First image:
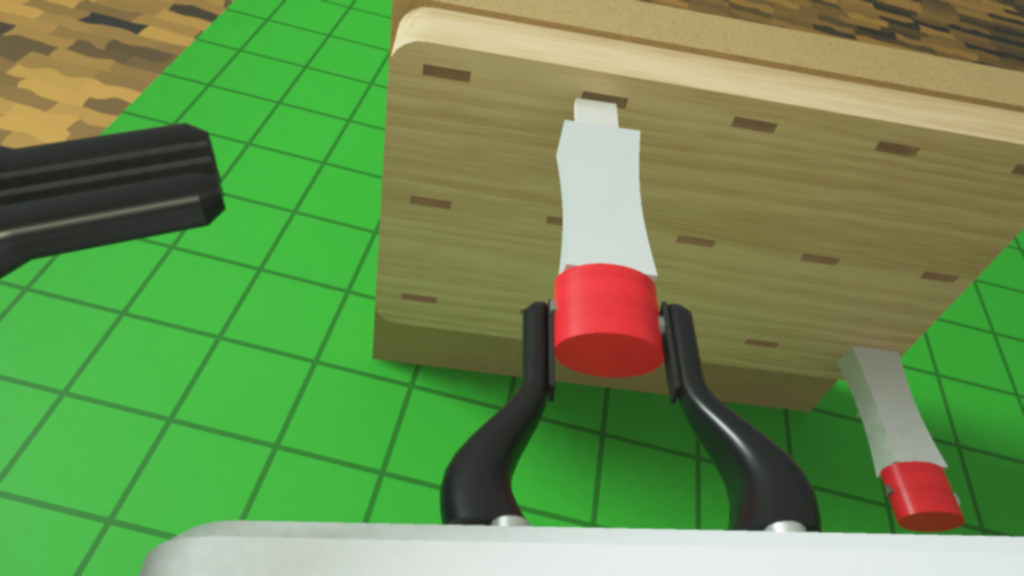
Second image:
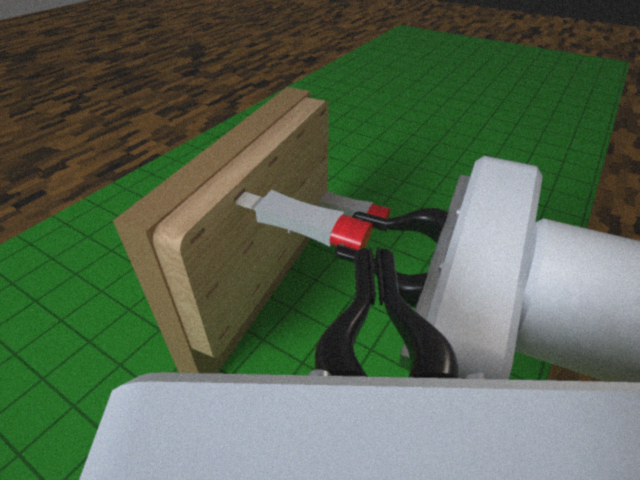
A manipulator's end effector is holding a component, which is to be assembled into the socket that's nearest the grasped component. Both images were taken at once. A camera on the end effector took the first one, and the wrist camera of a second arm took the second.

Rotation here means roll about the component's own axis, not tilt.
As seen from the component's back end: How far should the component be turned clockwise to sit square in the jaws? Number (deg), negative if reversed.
-8

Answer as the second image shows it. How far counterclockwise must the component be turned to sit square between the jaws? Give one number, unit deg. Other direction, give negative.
8
